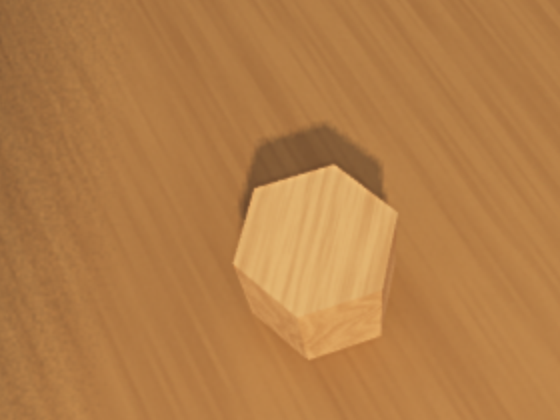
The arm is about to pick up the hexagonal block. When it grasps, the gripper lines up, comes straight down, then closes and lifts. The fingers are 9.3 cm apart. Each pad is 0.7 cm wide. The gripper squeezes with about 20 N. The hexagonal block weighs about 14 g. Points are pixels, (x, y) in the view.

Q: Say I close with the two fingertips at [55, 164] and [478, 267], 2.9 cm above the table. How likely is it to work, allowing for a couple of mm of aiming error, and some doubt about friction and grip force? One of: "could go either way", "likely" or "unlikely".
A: could go either way
